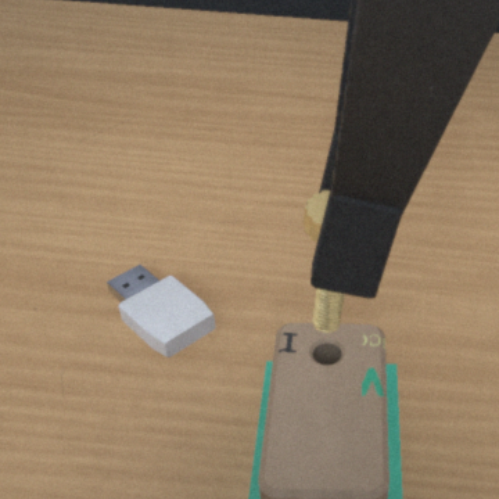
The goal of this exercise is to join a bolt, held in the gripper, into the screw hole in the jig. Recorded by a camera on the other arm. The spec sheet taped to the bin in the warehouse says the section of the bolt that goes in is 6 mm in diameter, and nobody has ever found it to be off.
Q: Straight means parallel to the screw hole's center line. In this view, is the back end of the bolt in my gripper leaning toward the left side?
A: No
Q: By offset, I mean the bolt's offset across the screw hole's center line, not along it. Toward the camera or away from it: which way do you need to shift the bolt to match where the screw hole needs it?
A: Toward
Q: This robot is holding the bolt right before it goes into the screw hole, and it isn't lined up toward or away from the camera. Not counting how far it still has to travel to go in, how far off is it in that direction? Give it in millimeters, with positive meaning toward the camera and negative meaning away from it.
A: -0.7 mm
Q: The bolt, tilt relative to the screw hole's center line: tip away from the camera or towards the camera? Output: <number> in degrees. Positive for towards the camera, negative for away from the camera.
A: 2.9
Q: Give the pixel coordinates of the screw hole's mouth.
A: (327, 351)
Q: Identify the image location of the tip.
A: (326, 323)
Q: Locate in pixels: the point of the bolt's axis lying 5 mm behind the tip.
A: (328, 306)
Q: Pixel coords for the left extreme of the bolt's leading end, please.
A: (312, 322)
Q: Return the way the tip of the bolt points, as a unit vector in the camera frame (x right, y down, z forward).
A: [-0.14, 0.77, 0.62]
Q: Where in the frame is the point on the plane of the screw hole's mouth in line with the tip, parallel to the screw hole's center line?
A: (326, 349)
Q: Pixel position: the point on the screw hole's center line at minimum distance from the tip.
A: (327, 326)
